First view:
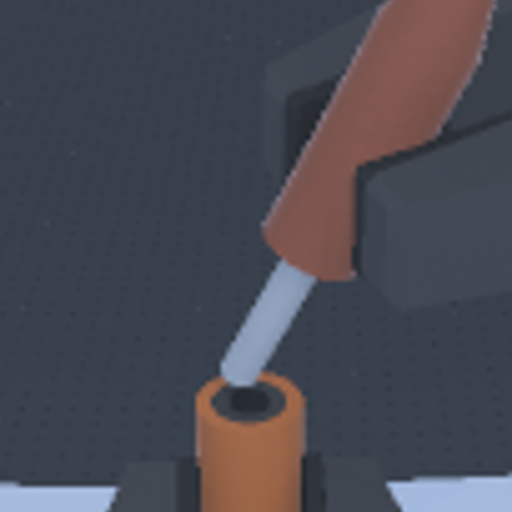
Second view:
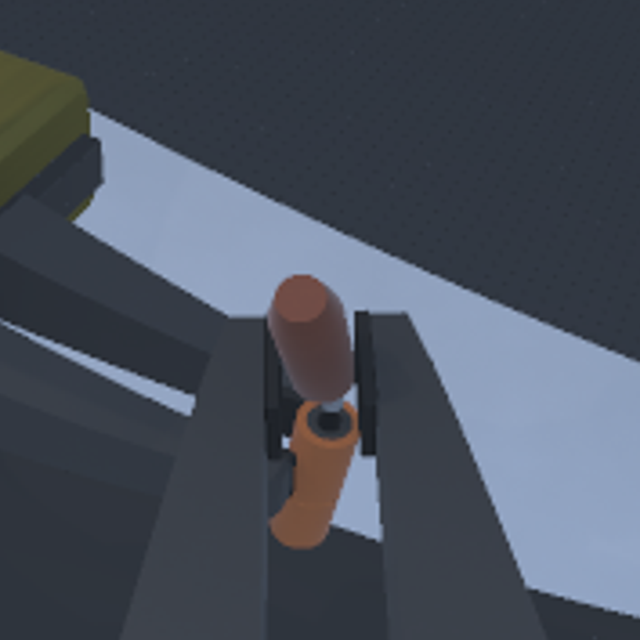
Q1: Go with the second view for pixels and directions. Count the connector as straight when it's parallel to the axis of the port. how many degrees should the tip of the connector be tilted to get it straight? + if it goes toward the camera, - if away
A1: +24°
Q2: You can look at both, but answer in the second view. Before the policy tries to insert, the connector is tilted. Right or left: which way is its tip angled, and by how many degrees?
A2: Right, 9 degrees
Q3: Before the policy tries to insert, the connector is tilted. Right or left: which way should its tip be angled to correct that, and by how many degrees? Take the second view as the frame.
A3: Left, 9 degrees
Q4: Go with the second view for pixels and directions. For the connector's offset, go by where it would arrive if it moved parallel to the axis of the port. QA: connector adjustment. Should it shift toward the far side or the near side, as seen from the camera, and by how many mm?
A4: Near side, 1.6 mm
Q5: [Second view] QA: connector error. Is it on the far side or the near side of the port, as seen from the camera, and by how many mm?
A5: Far side, 1.6 mm
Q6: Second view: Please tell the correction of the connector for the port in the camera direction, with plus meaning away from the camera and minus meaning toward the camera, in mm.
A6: -1.6 mm
